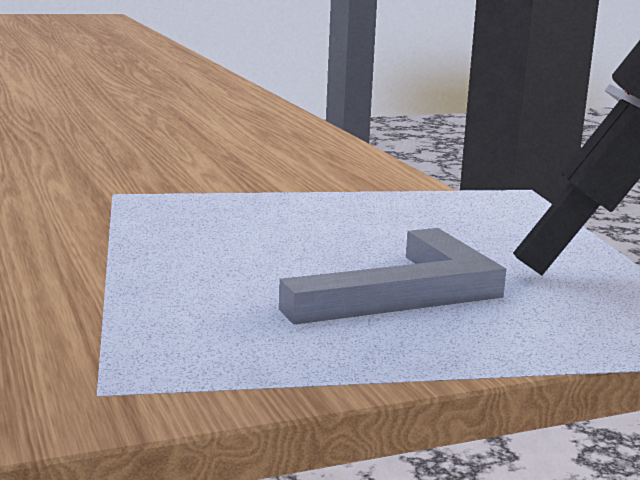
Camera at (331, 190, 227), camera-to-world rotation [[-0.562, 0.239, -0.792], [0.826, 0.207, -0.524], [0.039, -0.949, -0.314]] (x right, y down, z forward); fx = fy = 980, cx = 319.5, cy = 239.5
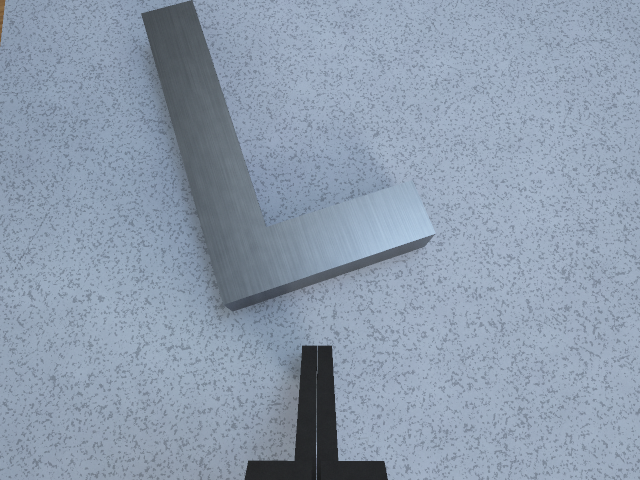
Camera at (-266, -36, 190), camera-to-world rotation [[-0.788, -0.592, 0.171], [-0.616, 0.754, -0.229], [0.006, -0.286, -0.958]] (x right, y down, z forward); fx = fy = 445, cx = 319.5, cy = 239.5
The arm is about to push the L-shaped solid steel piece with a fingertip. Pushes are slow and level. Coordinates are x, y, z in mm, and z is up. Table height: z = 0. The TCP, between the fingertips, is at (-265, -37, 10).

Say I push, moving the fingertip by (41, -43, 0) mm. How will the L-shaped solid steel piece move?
It slides, and turns counterclockwise by about 10° (seen from above).
